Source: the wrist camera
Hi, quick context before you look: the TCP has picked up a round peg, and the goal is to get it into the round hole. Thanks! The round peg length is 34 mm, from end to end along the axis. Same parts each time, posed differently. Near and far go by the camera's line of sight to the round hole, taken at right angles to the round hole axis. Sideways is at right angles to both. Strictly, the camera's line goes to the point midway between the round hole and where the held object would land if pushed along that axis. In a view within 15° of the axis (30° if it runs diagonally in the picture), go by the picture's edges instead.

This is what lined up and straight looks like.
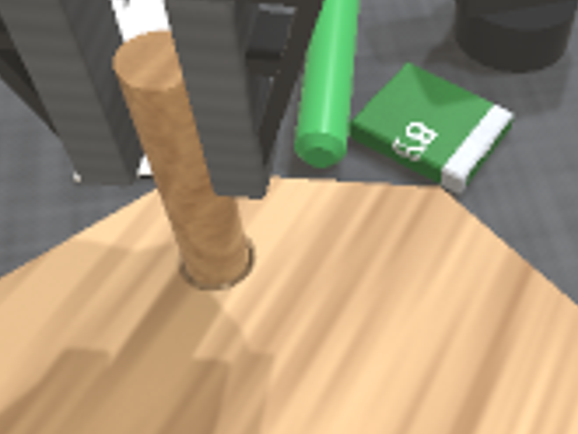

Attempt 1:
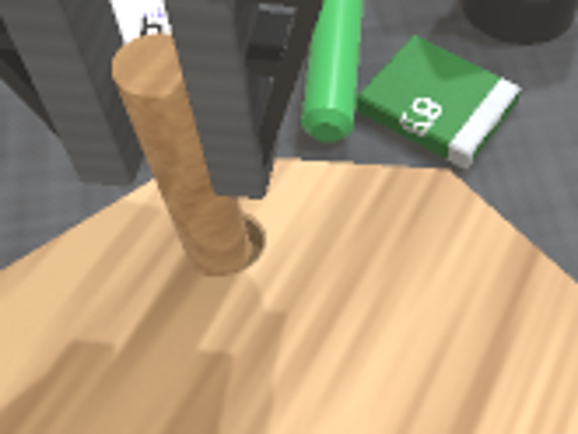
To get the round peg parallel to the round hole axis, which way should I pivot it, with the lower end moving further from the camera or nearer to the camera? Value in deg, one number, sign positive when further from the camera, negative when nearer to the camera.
0

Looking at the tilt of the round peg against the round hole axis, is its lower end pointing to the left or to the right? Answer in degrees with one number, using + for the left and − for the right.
0
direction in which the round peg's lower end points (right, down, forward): [-0.10, 0.51, 0.85]

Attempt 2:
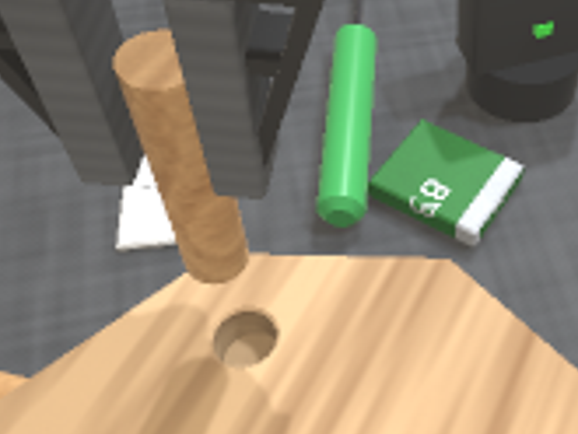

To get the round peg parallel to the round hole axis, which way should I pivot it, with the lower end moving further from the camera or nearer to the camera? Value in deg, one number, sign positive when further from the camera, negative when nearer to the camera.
-2

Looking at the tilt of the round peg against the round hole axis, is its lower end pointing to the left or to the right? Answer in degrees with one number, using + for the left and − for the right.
+3
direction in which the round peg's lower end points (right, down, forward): [-0.10, 0.56, 0.82]

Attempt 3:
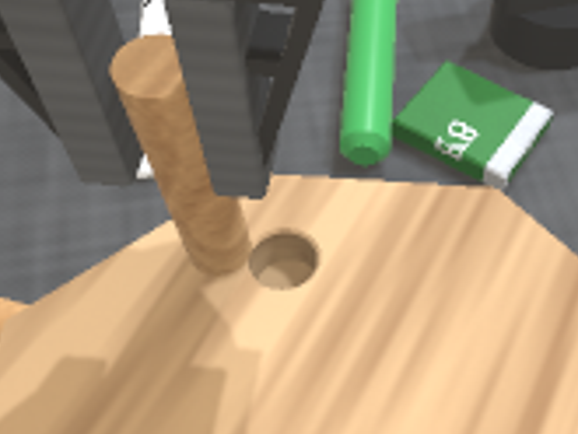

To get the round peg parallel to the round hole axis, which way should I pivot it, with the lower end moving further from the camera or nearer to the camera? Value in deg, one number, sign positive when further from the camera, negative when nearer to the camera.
-3

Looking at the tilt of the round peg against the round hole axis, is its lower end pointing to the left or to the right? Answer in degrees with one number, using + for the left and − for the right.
-1
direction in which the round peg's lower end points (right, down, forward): [-0.09, 0.50, 0.86]

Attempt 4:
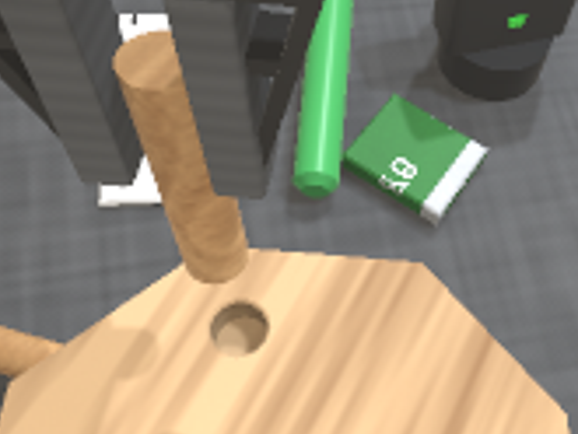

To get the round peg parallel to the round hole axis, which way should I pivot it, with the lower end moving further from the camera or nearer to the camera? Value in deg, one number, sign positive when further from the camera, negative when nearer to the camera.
+10
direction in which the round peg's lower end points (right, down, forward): [-0.10, 0.56, 0.82]
